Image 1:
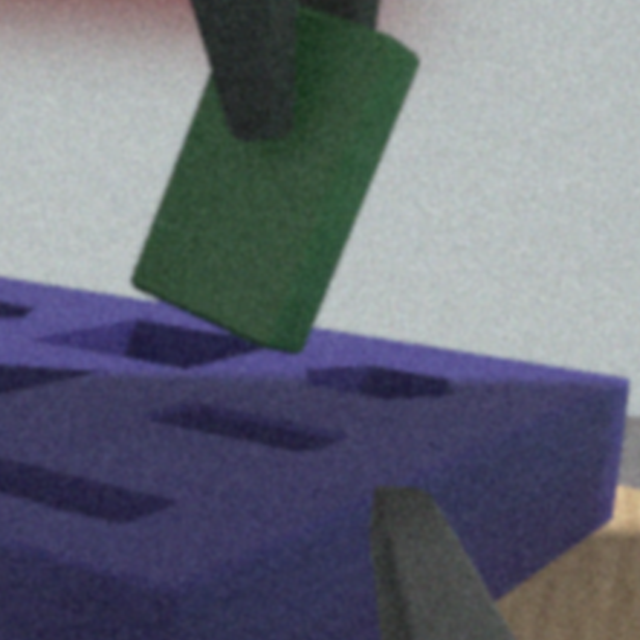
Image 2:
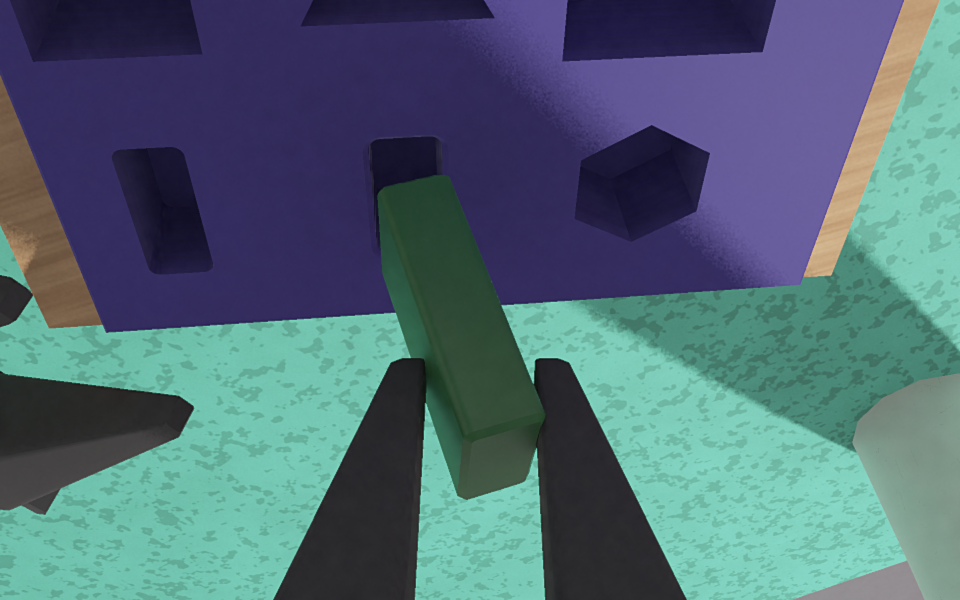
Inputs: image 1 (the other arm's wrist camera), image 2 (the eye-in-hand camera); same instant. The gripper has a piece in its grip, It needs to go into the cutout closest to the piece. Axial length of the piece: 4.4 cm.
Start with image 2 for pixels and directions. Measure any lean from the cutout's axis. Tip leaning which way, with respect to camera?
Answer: Toward the camera.
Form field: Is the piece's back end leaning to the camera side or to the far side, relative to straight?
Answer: The back end leans 14° to the far side.
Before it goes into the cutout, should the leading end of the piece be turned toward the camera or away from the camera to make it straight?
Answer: away
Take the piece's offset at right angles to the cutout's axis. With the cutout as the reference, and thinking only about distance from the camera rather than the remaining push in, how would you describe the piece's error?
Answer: Closer to the camera than the target
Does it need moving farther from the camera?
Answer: Yes.
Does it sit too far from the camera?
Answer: No.
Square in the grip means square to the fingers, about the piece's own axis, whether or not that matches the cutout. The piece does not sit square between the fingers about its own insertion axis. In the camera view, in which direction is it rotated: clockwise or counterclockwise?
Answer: Clockwise
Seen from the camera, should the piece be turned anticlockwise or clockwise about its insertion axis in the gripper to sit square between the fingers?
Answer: Anticlockwise
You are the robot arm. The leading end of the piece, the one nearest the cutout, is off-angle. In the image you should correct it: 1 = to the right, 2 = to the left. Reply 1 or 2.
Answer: 1
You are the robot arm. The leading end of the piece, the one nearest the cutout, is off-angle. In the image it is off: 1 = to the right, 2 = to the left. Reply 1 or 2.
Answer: 2
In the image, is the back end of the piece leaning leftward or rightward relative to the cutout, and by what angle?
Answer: Rightward, 13°
